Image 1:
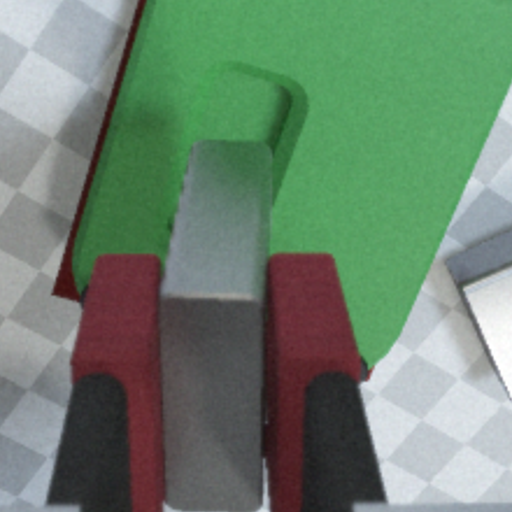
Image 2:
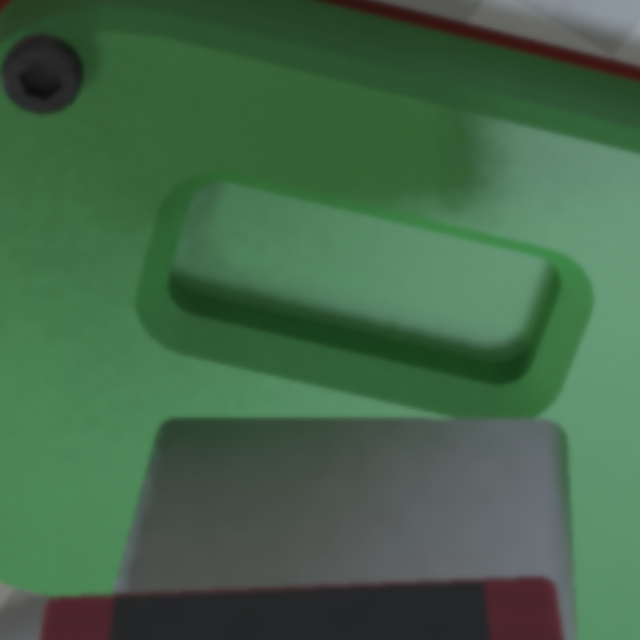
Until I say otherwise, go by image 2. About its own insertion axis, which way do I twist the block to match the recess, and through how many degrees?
Clockwise, through 18.0 degrees.
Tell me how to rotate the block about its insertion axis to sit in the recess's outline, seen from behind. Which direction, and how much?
Clockwise, 18.0 degrees
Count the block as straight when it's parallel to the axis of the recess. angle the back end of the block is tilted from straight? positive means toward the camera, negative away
+3.8°
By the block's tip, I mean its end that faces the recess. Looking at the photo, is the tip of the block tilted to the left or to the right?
To the right.
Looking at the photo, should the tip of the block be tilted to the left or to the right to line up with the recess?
To the left.
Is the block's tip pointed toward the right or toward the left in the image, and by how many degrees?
Toward the right, 3.6°
